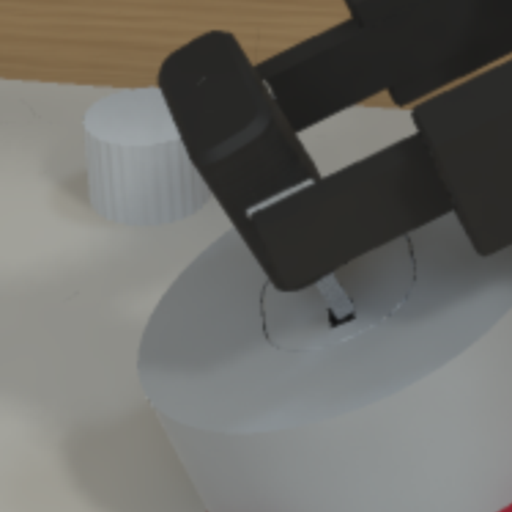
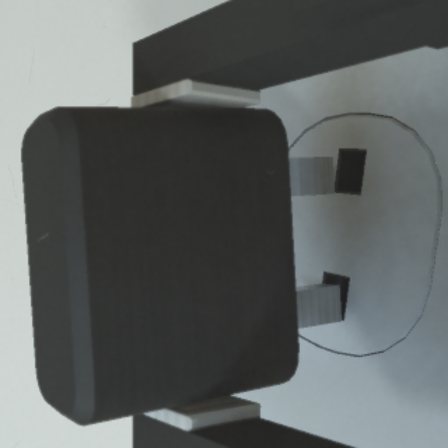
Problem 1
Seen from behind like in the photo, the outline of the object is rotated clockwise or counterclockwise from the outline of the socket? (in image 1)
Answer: counterclockwise
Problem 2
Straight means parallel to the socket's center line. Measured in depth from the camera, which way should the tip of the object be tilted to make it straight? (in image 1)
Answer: Toward the camera
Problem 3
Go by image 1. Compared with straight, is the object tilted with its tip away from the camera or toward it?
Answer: It's tilted with its tip away from the camera.
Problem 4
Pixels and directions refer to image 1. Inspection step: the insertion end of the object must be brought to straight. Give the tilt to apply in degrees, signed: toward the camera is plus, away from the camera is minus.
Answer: 4.2°
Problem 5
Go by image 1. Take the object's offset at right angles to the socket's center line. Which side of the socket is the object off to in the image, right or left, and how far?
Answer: Left, 1 mm
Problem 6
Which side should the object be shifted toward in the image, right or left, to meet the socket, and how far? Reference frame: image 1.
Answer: Right, 1 mm
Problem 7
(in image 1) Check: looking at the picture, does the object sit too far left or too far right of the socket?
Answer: Too far left
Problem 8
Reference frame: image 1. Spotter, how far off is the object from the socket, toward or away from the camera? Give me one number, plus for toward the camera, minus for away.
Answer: +1 mm
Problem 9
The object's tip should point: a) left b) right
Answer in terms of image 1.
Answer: a
